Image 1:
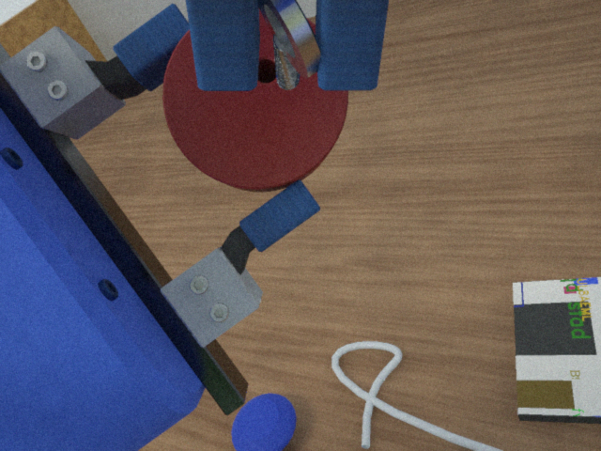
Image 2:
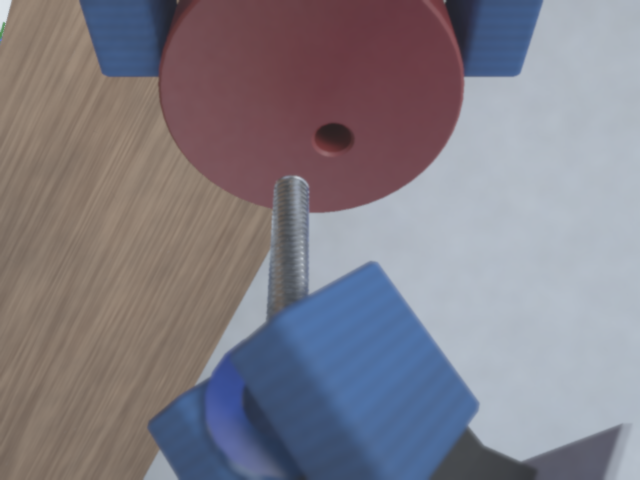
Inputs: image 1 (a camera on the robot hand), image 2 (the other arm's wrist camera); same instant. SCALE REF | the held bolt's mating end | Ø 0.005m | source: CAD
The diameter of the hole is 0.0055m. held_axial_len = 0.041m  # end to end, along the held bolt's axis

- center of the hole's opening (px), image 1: (265, 70)
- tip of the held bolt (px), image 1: (288, 78)
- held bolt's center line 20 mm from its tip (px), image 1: (288, 51)
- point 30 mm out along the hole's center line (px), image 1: (258, 25)
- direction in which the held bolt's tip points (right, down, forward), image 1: [-0.01, -0.03, 1.00]
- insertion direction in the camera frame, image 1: [-0.01, -0.03, 1.00]
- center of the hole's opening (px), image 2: (333, 140)
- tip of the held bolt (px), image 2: (291, 187)
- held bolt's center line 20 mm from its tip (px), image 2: (287, 304)
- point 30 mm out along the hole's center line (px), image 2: (339, 308)
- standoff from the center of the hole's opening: 8.0 mm
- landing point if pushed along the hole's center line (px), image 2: (292, 150)
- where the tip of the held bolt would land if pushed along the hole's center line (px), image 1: (288, 87)

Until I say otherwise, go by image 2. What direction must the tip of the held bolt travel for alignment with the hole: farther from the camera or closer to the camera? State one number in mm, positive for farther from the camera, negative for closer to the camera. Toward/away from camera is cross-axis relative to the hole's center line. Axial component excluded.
-1.9

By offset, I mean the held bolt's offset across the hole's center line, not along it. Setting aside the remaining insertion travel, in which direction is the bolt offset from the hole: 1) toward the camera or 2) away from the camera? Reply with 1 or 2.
2

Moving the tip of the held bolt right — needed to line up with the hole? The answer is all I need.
yes

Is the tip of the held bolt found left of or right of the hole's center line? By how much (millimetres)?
6.0 mm left
